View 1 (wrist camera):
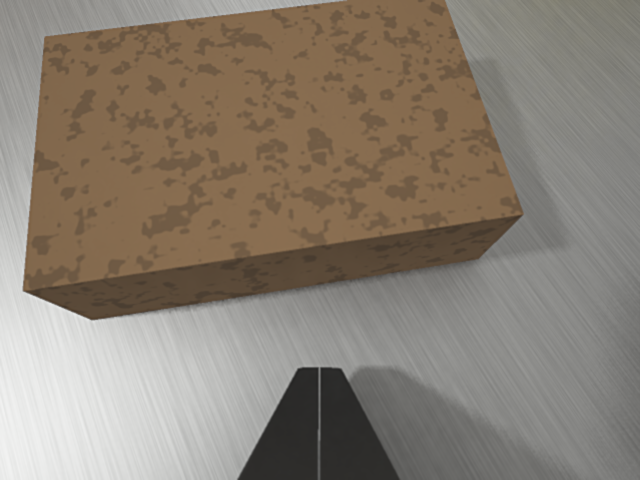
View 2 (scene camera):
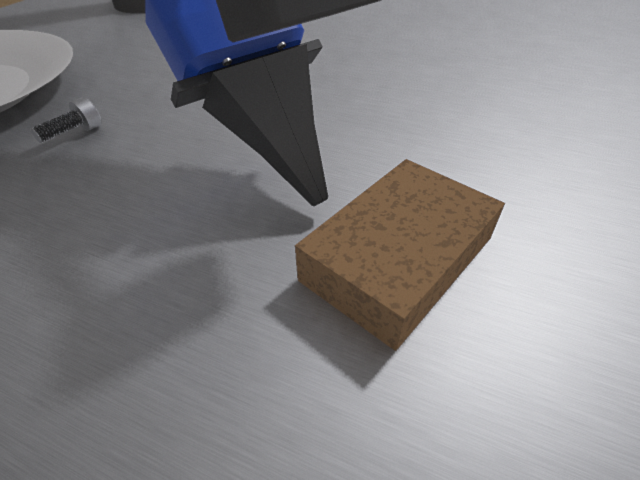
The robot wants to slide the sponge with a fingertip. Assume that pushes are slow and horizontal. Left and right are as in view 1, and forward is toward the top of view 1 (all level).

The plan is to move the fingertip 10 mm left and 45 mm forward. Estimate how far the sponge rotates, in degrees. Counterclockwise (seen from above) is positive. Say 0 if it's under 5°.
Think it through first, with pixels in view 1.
The push goes from [319, 378] to [277, 178].
In view 1, it goes mostly up.
The center of mass is at [269, 152].
The push's line passes through the center of mass.
Pushing up, through the center of mass, slides it with almost no turn.
Answer: 0

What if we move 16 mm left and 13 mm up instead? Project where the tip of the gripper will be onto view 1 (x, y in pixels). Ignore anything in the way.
[227, 372]

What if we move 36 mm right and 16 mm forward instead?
[489, 298]
